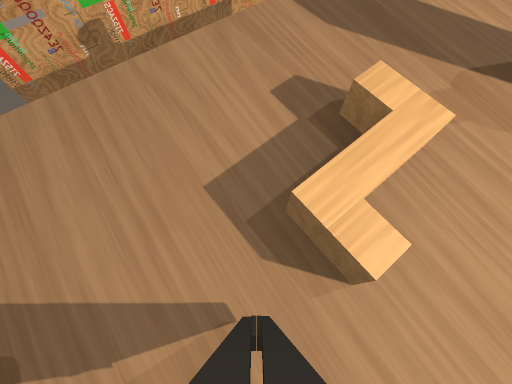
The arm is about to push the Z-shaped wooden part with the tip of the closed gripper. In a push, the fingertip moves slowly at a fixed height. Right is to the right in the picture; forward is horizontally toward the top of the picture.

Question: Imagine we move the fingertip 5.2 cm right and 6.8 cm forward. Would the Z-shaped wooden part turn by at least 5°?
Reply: No.
